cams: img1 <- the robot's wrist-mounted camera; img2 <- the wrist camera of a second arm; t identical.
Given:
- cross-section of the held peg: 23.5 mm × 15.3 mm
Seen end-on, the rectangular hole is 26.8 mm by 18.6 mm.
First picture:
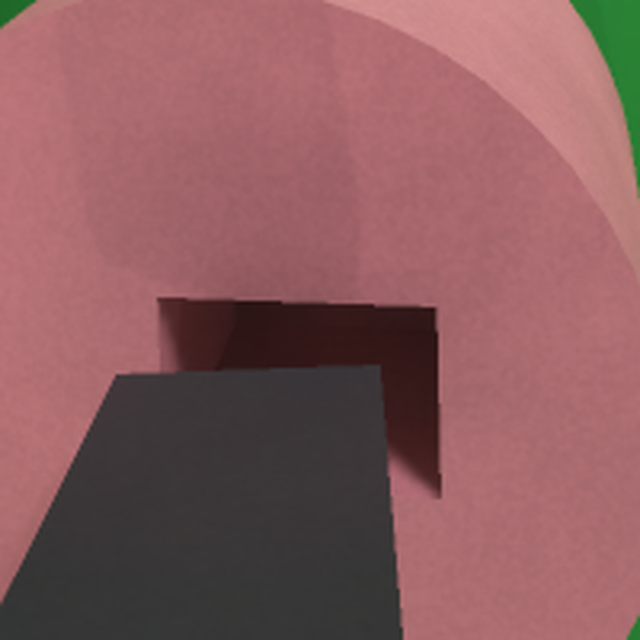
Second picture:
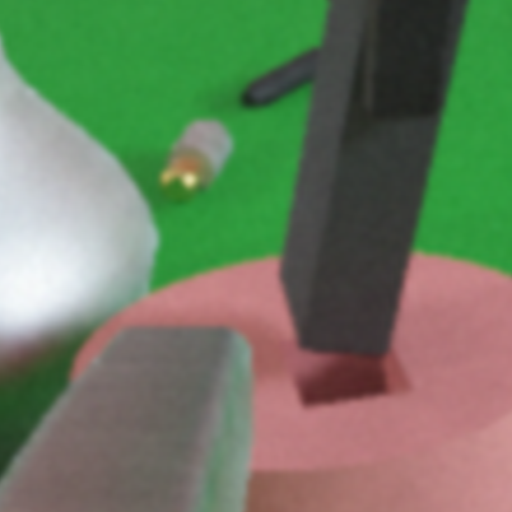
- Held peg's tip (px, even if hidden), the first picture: [249, 457]
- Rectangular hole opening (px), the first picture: [298, 397]
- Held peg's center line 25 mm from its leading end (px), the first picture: [224, 599]
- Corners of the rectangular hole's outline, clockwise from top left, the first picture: [157, 297], [437, 306], [441, 499], [163, 485]
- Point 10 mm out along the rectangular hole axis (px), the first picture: [276, 466]
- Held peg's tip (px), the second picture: [331, 319]
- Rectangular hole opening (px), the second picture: [343, 365]
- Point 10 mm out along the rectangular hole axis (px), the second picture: [338, 312]
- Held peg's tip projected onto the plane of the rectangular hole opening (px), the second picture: [334, 359]
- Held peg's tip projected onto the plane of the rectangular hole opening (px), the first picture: [267, 406]

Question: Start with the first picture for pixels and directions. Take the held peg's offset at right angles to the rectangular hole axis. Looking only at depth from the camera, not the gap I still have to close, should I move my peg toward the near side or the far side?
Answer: Toward the near side.

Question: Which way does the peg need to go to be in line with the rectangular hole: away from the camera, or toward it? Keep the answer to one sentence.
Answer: It needs to go toward the camera.

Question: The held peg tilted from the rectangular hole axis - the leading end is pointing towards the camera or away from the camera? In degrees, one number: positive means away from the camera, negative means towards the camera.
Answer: 16

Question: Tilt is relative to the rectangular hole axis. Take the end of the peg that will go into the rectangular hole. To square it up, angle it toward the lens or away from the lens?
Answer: Toward the lens

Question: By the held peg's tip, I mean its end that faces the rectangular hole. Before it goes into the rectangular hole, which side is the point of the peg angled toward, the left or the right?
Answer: It's angled toward the left.

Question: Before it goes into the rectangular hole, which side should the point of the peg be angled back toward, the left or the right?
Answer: It should be angled back toward the right.

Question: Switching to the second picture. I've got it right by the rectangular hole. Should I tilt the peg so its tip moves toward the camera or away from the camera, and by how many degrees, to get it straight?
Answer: Tip toward the camera, 7°

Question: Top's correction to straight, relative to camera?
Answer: 7° away from the camera.
